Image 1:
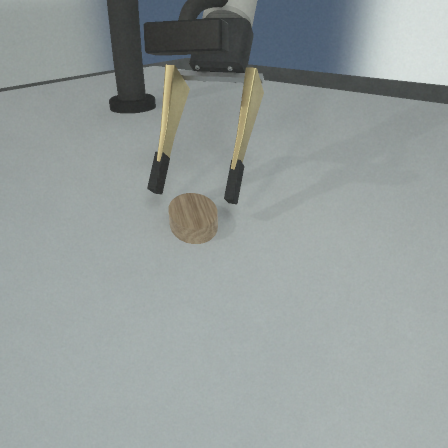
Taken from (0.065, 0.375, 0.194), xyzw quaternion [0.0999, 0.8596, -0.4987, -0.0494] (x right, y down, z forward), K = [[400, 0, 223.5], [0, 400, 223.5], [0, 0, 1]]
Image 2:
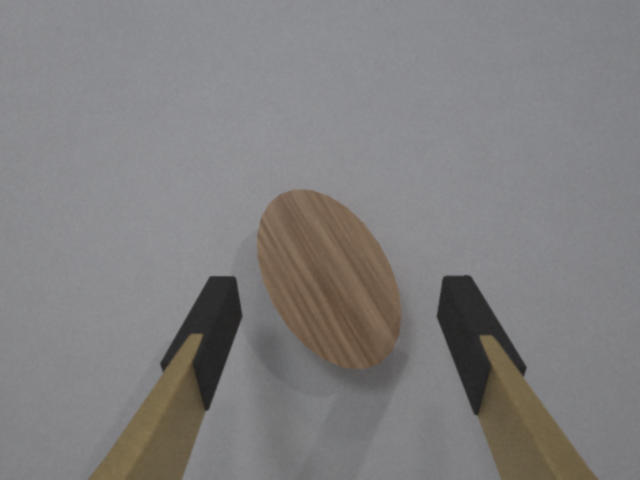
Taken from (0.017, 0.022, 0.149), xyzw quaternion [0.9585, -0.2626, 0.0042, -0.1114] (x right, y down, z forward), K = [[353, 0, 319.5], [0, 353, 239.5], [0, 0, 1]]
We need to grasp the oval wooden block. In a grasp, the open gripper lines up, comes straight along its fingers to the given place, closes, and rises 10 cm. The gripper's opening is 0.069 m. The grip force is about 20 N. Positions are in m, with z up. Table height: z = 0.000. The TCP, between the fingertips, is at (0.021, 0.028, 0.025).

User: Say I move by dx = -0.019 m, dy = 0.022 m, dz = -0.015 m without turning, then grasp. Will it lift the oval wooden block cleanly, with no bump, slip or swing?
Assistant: No.
